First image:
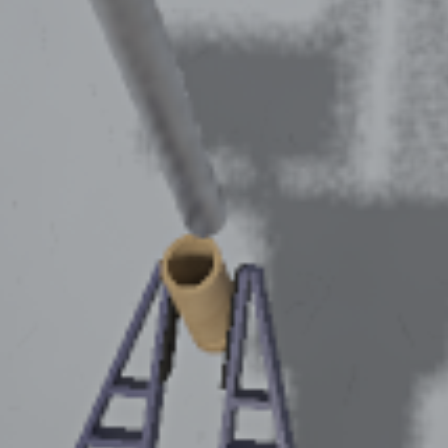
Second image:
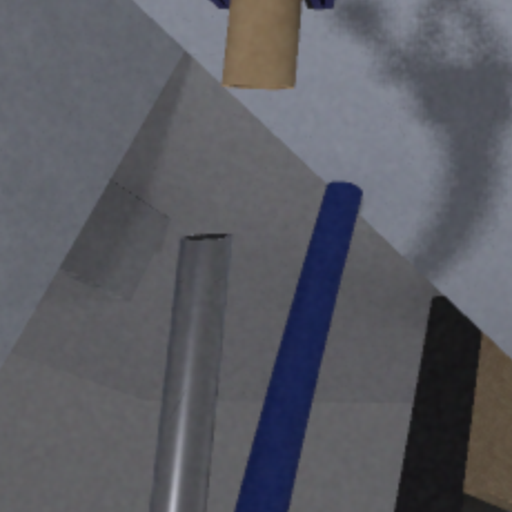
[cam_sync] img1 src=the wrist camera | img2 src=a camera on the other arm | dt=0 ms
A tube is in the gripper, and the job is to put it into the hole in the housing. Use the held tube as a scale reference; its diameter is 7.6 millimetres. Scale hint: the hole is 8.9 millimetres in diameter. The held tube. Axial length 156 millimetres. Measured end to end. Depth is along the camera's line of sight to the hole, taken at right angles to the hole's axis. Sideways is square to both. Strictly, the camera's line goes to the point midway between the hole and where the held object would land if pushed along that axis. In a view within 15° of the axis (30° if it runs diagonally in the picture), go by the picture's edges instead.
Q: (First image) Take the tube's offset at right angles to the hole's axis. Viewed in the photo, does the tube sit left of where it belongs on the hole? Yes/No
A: No
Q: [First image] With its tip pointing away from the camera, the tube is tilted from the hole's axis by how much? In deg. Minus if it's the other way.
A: 0
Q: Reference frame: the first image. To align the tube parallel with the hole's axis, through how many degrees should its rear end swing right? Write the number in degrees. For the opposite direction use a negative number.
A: 0
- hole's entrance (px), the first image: [190, 263]
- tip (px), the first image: [206, 216]
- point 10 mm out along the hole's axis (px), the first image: [182, 244]
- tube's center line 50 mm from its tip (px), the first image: [155, 85]
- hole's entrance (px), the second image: [258, 87]
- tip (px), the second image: [206, 236]
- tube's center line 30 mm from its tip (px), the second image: [184, 448]
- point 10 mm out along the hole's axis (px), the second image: [253, 148]
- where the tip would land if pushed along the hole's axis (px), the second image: [222, 87]
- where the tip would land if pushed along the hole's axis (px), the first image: [224, 263]
